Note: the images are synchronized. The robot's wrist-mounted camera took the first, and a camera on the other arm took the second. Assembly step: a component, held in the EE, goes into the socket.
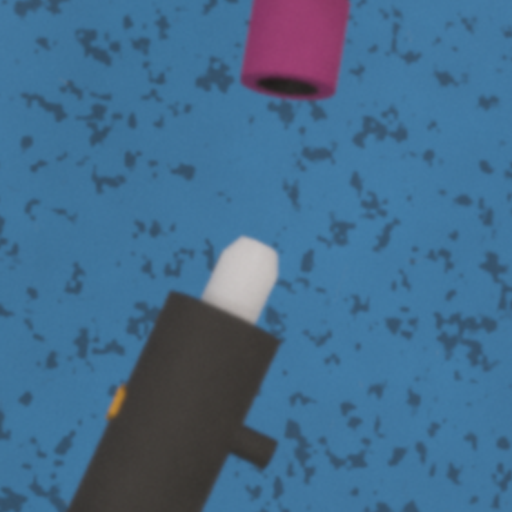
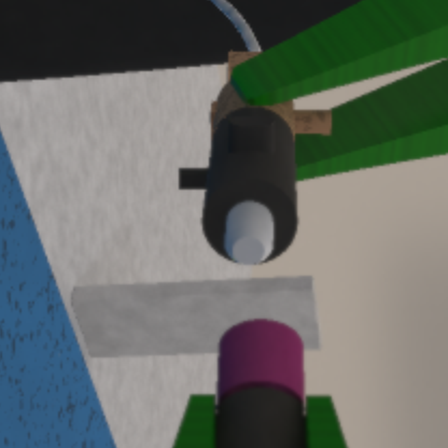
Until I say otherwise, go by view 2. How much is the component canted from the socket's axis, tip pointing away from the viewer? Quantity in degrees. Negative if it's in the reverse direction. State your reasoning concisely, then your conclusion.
Tip at (248, 251)
50 mm back along its center line: (254, 124)
If it were straight, that would be at (252, 56)
The difference has a component of 61.4 px away from the viewer
At about 4.54 px/mm, that's 61.4 / 4.54 = 13.5 mm
Its rear end leans asin(13.5 / 50) = 16° that way, so its tip points toward the viewer
Answer: -16
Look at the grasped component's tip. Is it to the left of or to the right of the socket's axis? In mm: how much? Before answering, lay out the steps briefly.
Tip at (248, 251), socket at (261, 348)
Gap along the axis ≈ 18.7 mm
Pushed straight in, it lands at (246, 348)
Its miss has a component of 14.4 px to the left
Scale that way ≈ 7.53 px/mm
Offset = 14.4 / 7.53 = 1.9 mm
Answer: Left, 1.9 mm
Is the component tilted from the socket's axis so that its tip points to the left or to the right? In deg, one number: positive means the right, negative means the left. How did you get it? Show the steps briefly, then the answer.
Tip at (248, 251)
50 mm back along its center line: (254, 124)
If it were straight, that would be at (252, 56)
The difference has a component of 2.4 px to the right
At about 5.54 px/mm, that's 2.4 / 5.54 = 0.4 mm
Its rear end leans asin(0.4 / 50) = 0° that way
Answer: 0
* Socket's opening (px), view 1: (287, 86)
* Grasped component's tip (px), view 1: (258, 245)
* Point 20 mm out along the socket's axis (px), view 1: (259, 254)
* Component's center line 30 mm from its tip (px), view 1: (151, 473)
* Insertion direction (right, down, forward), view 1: [0.16, -0.99, 0.00]
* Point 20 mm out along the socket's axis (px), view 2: (261, 245)
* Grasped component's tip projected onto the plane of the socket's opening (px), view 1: (284, 90)
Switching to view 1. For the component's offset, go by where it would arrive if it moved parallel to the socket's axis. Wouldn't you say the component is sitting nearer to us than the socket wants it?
No
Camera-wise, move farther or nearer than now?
Nearer
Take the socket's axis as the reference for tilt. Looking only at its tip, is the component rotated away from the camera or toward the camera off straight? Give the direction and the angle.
Away from the camera, 2°
